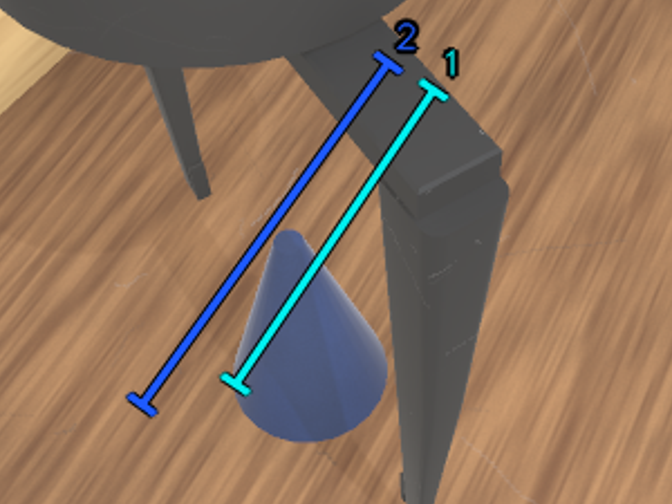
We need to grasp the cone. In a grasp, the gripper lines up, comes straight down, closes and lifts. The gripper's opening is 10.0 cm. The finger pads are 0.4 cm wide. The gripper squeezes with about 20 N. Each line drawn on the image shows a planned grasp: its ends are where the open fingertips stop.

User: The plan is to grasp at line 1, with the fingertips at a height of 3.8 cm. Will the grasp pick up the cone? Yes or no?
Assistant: Yes
